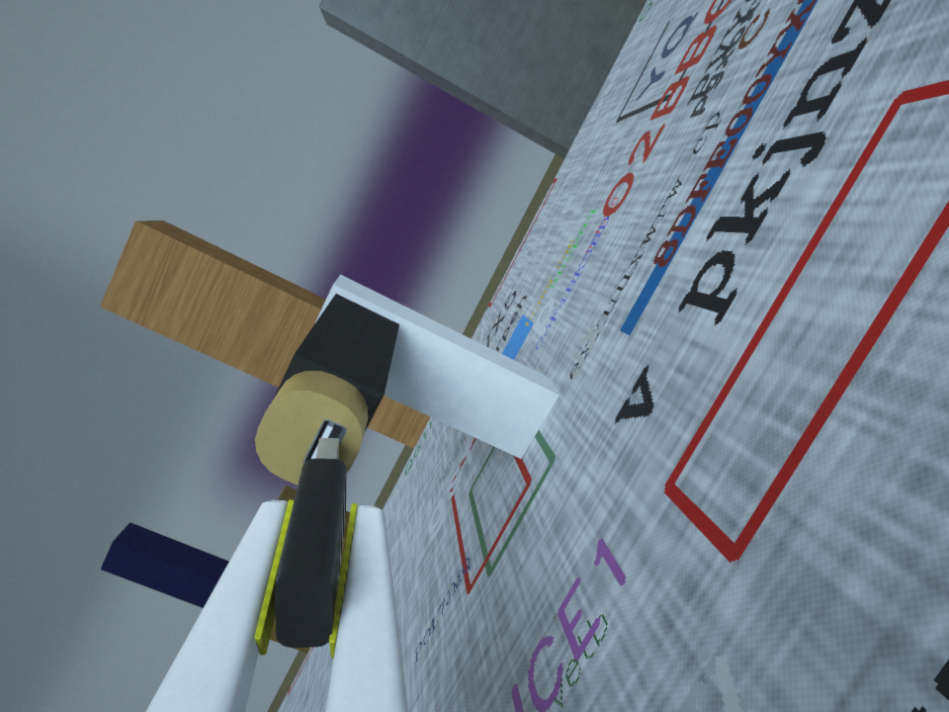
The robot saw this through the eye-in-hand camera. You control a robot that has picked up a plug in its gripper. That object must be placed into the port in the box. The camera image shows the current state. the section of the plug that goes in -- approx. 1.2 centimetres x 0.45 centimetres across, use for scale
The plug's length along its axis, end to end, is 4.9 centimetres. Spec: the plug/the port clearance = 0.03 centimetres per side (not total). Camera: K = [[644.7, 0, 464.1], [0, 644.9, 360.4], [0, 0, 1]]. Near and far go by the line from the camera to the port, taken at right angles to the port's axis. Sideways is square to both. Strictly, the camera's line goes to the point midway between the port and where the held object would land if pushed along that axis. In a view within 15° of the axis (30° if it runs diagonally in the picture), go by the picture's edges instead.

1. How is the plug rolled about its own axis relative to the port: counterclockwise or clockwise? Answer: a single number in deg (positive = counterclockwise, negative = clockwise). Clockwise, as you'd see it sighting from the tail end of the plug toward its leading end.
23
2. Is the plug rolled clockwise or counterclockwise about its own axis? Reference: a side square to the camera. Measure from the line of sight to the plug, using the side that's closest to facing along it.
Counterclockwise
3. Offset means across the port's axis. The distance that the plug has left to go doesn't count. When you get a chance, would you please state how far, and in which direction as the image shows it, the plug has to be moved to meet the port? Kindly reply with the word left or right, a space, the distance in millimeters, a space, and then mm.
left 2.1 mm
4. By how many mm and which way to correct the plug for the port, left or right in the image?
2.1 mm left
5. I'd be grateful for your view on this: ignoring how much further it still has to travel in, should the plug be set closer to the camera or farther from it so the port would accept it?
closer
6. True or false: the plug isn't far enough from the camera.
False
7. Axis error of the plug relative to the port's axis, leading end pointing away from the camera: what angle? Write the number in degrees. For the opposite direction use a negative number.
-1
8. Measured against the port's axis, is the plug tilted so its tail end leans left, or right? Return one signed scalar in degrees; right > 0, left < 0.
5
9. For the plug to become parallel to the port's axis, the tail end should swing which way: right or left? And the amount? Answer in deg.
5 degrees left
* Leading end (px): (329, 460)
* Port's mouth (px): (324, 446)
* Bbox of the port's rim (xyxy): [303, 419, 346, 472]
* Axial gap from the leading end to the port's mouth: 2.1 mm
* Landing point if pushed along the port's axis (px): (330, 456)
